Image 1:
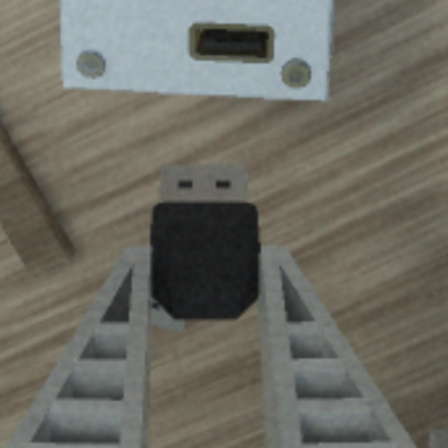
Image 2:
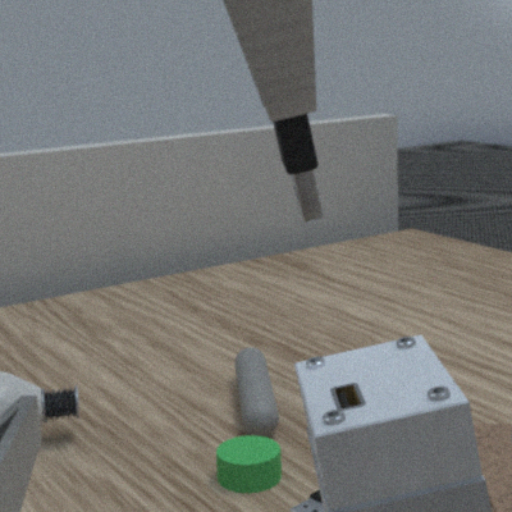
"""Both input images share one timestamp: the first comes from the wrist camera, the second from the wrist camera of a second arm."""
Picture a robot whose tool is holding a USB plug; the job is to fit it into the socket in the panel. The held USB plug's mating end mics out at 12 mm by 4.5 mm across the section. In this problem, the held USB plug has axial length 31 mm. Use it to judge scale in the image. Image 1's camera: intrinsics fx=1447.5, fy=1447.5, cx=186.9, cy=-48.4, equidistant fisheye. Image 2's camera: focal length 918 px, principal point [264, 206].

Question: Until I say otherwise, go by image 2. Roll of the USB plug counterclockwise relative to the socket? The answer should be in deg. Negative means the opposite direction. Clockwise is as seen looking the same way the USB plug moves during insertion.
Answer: 0

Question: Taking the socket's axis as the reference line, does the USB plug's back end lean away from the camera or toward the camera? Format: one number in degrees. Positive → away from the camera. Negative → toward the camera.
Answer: -7

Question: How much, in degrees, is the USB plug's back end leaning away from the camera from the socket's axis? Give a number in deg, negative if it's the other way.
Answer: -7

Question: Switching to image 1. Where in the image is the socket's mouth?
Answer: [231, 42]

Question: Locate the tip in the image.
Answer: [203, 177]

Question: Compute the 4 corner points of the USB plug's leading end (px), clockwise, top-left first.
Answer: [160, 163], [246, 163], [245, 190], [160, 190]

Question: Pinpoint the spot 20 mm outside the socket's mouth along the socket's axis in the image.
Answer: [220, 94]

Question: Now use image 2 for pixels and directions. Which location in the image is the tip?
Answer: [310, 213]

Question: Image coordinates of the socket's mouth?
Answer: [347, 396]

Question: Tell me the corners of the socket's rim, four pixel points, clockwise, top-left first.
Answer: [334, 389], [353, 384], [361, 404], [341, 409]

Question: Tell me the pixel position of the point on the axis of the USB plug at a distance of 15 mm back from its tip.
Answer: [297, 152]

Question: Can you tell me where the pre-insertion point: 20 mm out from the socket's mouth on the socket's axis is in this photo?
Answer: [331, 319]

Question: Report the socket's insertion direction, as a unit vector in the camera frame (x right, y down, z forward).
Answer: [0.21, 0.96, 0.20]

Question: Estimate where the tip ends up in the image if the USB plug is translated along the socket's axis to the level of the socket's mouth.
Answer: [348, 396]

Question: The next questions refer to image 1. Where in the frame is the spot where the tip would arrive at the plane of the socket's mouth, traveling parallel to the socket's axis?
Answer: [231, 42]
